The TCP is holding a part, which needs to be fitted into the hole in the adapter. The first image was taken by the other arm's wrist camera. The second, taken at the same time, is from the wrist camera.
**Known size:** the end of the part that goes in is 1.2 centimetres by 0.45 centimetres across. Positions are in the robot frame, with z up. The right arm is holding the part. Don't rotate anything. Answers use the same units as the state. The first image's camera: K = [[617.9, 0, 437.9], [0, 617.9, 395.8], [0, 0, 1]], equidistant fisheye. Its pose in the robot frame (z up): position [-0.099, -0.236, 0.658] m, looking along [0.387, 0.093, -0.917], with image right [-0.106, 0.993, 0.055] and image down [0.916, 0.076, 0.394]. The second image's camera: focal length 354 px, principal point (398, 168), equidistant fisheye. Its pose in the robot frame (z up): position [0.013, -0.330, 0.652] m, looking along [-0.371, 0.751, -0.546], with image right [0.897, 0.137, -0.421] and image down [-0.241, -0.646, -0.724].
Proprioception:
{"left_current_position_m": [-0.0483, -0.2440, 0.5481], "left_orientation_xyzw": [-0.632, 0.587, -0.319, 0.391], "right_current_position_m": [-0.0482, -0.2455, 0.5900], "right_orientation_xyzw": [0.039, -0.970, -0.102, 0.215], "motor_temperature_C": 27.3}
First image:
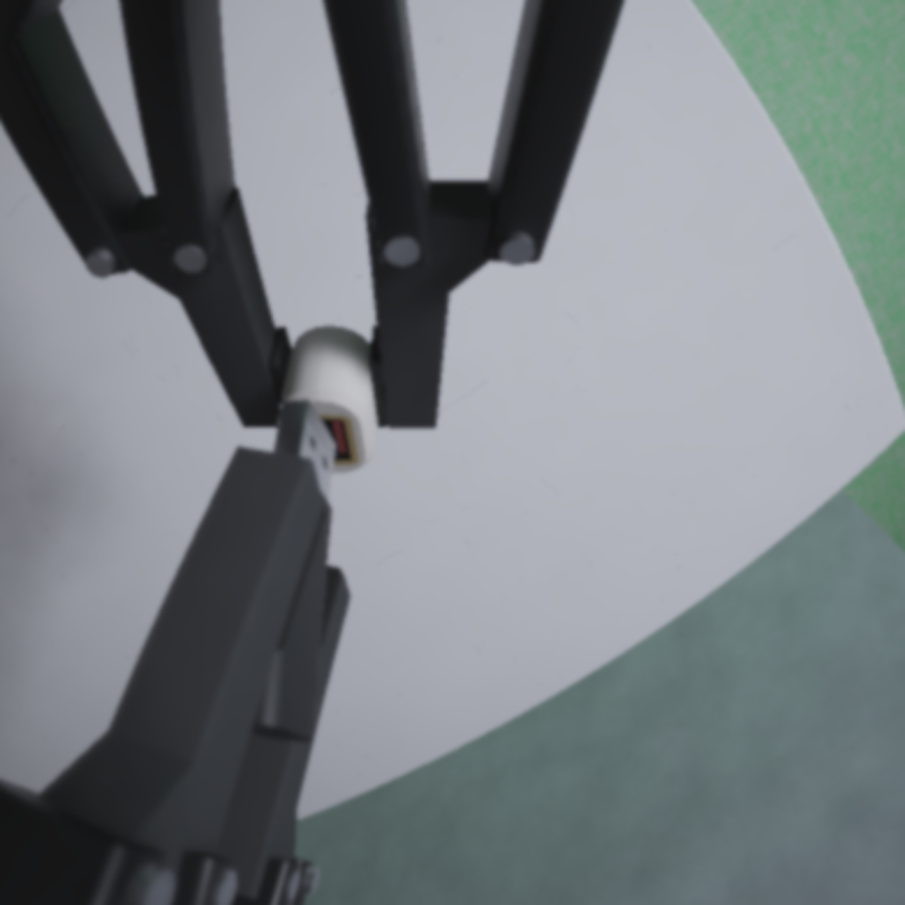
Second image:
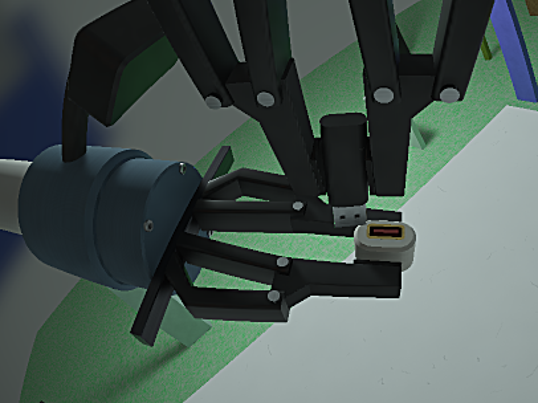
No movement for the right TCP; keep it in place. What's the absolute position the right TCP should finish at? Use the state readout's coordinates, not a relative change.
[-0.0482, -0.2455, 0.5900]
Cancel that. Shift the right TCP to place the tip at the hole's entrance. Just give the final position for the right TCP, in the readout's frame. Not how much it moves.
[-0.0394, -0.2426, 0.5783]
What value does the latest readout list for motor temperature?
27.3 C
